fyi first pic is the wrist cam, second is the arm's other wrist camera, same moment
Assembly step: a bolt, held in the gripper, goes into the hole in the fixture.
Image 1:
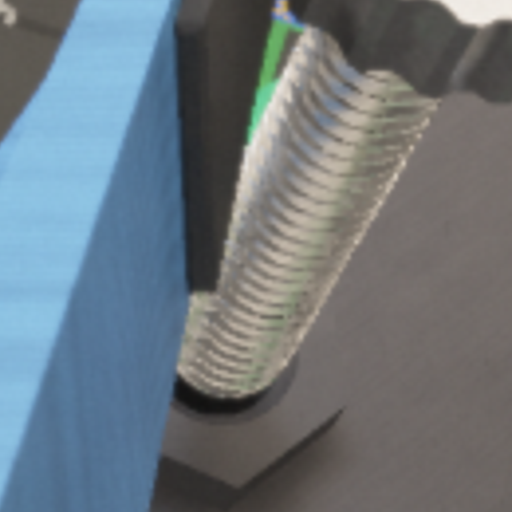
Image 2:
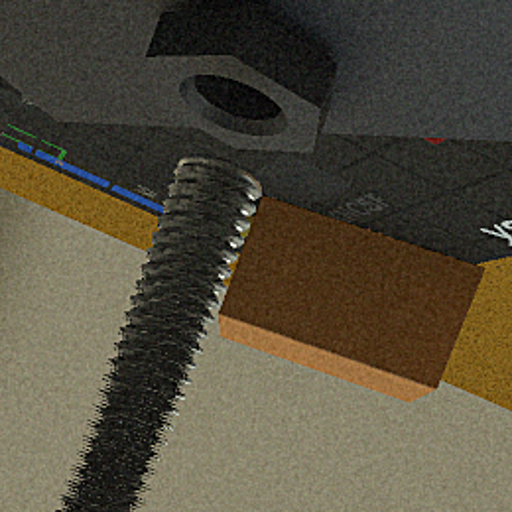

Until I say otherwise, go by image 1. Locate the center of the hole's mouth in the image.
(222, 347)
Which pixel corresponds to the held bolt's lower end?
(228, 338)
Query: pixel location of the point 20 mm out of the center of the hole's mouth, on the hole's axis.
(274, 251)
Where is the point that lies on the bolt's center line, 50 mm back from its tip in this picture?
(386, 39)
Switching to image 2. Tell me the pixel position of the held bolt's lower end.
(221, 174)
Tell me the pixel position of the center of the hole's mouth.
(232, 107)
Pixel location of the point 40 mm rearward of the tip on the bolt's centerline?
(116, 461)
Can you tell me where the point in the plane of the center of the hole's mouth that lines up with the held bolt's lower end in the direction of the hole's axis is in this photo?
(248, 100)
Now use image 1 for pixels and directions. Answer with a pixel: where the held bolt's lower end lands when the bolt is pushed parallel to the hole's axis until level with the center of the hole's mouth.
(203, 383)
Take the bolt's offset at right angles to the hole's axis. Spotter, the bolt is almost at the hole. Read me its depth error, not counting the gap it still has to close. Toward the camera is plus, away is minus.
+4.0 mm
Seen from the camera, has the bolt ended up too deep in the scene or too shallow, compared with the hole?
Too shallow
